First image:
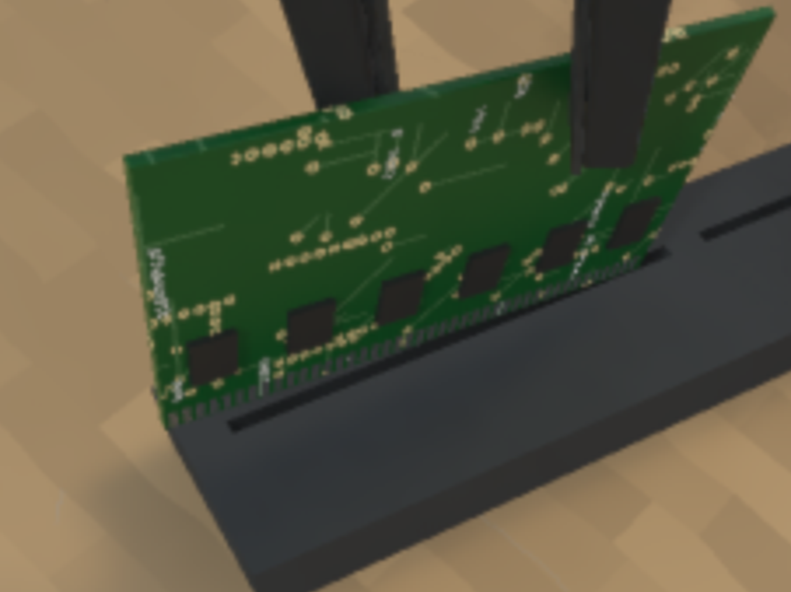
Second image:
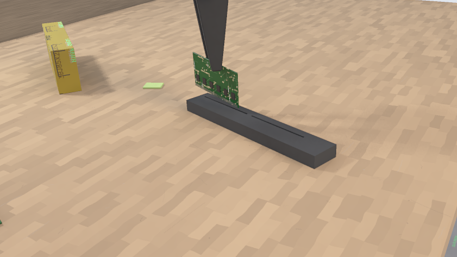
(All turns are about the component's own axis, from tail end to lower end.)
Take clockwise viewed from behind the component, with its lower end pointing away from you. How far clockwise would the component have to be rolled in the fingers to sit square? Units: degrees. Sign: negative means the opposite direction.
30
